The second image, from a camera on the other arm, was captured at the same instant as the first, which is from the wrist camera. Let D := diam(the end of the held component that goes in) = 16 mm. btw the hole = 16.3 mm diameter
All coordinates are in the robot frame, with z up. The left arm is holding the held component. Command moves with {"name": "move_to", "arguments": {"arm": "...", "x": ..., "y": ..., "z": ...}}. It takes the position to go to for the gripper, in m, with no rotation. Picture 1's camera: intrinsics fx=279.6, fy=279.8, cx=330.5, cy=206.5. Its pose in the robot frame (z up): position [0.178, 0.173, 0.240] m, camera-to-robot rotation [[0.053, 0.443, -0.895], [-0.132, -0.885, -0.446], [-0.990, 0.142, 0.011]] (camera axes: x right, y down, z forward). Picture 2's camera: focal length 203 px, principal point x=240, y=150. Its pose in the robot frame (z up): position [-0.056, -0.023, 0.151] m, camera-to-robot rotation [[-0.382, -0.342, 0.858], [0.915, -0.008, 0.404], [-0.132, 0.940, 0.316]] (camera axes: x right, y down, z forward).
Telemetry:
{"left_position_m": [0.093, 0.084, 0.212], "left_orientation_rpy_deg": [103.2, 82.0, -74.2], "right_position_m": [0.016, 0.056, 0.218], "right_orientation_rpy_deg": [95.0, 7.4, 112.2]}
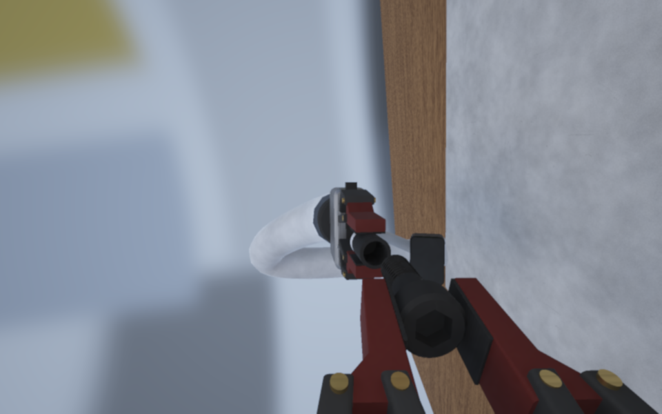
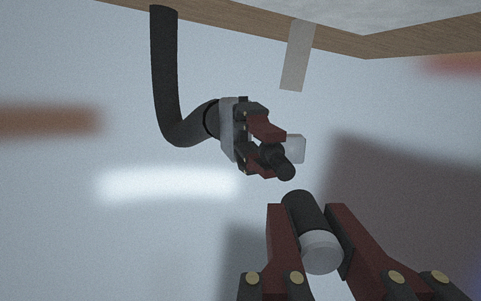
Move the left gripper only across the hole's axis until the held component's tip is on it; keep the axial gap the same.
{"name": "move_to", "arguments": {"arm": "left", "x": 0.093, "y": 0.084, "z": 0.214}}
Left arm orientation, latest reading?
[103.2, 82.0, -74.2]
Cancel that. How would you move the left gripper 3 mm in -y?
{"name": "move_to", "arguments": {"arm": "left", "x": 0.093, "y": 0.081, "z": 0.212}}
